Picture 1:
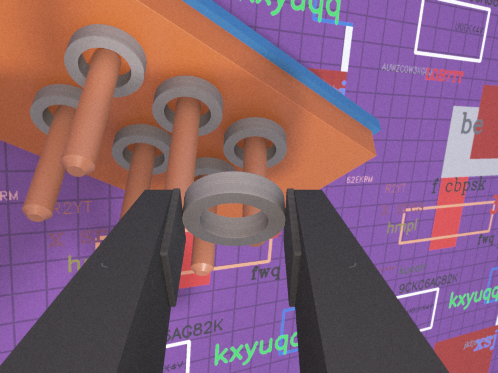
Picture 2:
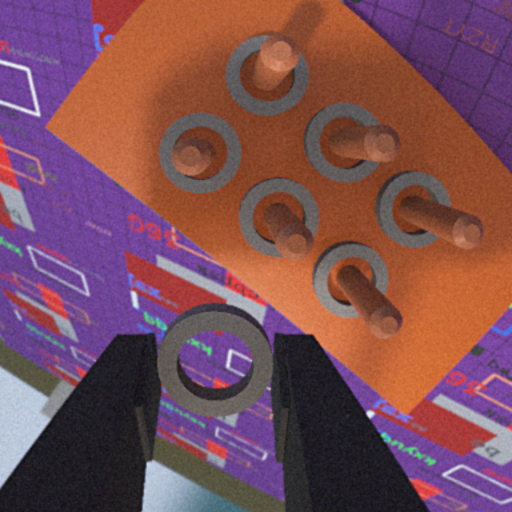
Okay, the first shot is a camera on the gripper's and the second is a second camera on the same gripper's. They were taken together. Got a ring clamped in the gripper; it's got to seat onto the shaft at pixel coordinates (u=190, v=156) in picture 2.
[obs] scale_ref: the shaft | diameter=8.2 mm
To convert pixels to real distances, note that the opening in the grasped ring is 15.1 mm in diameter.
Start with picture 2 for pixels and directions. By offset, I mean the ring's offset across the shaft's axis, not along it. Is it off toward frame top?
No
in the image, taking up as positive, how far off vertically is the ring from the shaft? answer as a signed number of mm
-39.5 mm
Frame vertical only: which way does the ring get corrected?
Toward the top
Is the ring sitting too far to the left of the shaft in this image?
No
